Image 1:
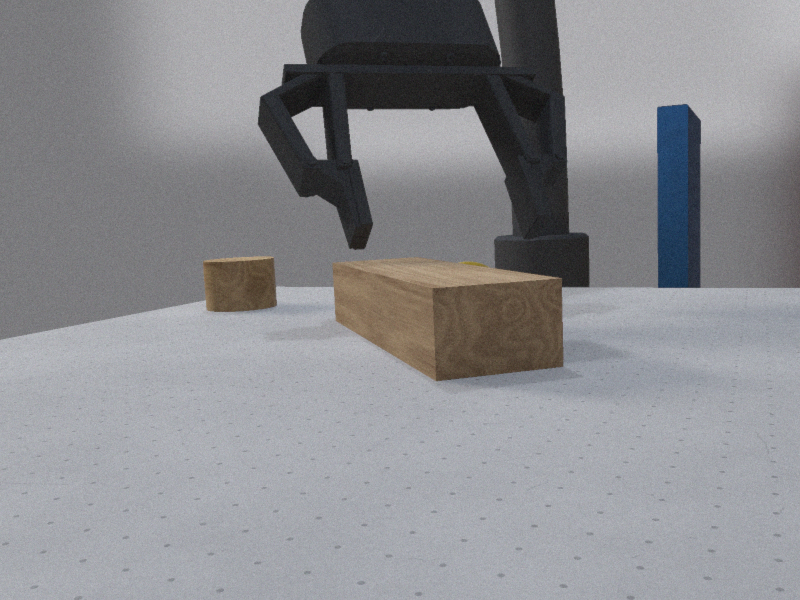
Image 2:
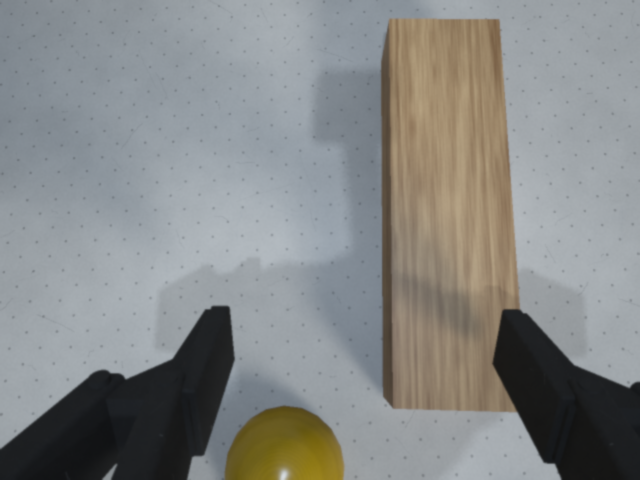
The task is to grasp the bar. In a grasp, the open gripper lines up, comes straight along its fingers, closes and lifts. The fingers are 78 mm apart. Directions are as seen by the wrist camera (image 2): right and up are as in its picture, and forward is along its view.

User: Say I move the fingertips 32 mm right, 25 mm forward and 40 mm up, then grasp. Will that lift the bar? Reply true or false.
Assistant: true

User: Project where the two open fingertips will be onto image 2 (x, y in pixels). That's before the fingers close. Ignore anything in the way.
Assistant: (335, 206) and (557, 208)
